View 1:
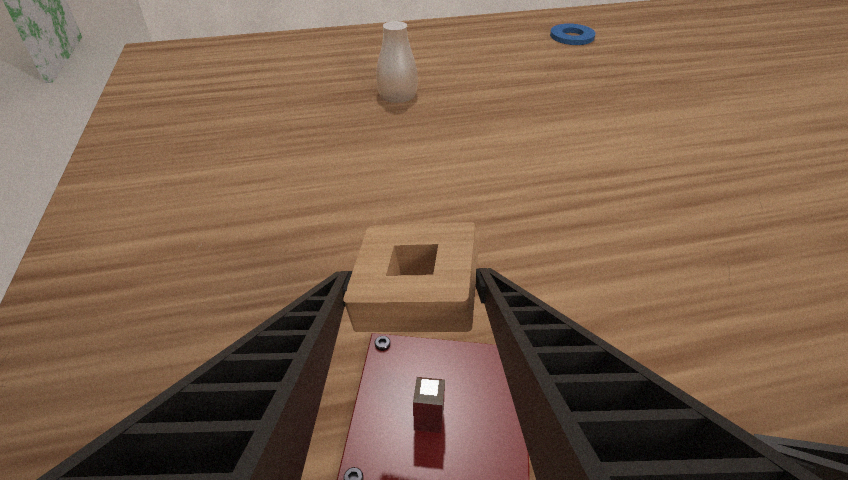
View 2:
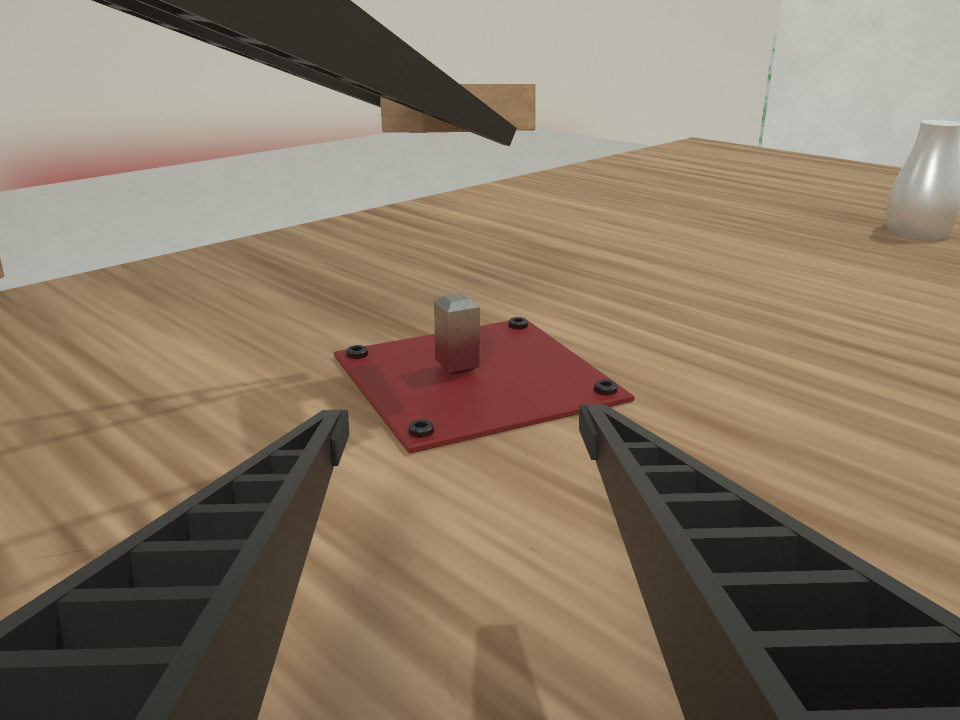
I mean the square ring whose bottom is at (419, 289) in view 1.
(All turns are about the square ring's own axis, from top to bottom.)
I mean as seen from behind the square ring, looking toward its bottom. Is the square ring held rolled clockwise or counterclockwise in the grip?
Clockwise
